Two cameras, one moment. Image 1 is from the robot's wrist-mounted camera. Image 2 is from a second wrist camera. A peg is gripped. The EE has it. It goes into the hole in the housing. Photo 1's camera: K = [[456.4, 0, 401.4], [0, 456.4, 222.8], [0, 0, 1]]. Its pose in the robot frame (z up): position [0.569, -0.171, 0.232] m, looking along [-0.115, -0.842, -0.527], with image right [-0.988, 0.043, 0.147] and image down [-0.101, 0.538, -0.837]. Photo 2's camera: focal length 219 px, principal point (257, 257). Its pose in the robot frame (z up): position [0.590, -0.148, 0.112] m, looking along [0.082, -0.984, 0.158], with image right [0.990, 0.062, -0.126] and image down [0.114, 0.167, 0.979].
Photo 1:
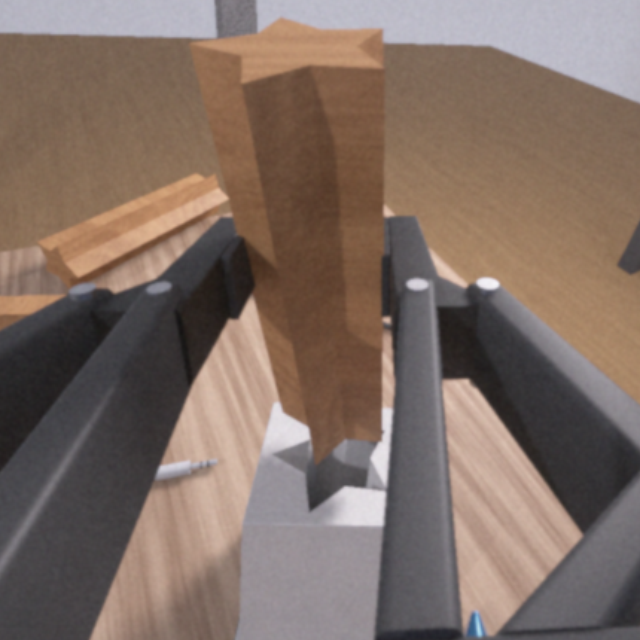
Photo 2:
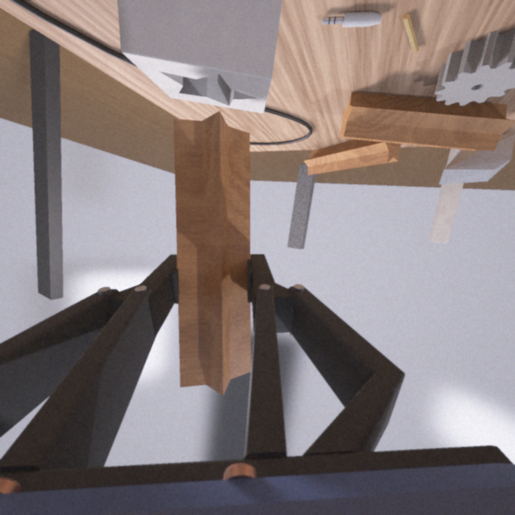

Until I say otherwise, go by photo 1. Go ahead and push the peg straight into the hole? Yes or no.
No. Swing the peg's rear end 6° to the right and 18° further from the camera, pivoting on its tip. Shift the peg 5.5 mm nearer to the camera. Then slide it straight in.
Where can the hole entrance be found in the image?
(335, 456)
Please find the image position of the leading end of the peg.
(337, 411)
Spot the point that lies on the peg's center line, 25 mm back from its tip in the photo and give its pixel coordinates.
(333, 376)
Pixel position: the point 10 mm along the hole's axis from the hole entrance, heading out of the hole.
(338, 438)
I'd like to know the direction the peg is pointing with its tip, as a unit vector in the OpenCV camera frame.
[-0.03, 0.78, 0.62]
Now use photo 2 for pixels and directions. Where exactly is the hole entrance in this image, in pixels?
(210, 90)
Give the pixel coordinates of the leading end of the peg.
(212, 132)
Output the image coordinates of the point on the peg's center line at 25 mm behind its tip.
(212, 175)
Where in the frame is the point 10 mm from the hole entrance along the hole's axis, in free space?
(209, 112)
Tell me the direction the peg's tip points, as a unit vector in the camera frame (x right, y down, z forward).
[0.00, -1.00, -0.06]
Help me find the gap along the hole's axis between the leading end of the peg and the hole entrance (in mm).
18.8
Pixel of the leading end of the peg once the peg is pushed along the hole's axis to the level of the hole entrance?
(214, 94)
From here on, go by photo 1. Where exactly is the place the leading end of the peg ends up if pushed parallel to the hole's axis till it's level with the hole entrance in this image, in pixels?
(333, 446)
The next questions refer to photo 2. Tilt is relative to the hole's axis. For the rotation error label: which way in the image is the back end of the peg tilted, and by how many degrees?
Right, 4°
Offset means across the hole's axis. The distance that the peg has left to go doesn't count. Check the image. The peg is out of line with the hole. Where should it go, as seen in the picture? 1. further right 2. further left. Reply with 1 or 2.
2
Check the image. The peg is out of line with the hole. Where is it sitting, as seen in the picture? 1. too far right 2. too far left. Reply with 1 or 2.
1
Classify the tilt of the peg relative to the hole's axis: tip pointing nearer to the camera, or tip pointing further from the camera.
further
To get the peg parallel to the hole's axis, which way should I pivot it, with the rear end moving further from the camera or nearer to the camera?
further
